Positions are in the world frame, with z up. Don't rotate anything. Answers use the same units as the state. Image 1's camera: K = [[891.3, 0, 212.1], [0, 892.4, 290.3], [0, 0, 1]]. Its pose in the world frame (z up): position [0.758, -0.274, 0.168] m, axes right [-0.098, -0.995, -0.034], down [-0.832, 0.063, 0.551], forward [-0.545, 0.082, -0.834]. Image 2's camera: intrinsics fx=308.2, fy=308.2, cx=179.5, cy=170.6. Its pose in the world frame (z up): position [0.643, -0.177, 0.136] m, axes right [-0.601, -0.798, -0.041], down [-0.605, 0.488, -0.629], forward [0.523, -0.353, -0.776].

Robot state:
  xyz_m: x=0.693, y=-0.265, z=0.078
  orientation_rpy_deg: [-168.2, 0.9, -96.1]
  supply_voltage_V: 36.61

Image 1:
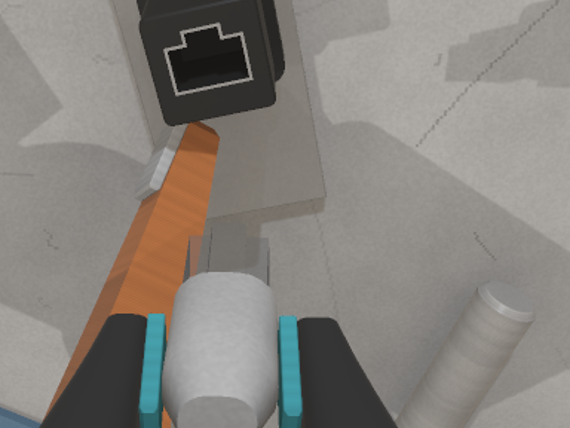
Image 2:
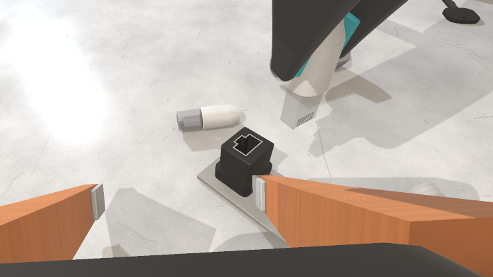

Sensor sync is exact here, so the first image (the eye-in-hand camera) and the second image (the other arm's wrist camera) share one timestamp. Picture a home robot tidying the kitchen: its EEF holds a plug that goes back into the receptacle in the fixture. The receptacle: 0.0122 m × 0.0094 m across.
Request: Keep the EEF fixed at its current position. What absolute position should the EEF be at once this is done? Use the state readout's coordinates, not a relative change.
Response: x=0.693, y=-0.265, z=0.078

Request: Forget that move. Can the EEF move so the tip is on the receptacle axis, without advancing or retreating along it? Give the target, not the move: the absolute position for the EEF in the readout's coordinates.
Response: x=0.712, y=-0.263, z=0.078
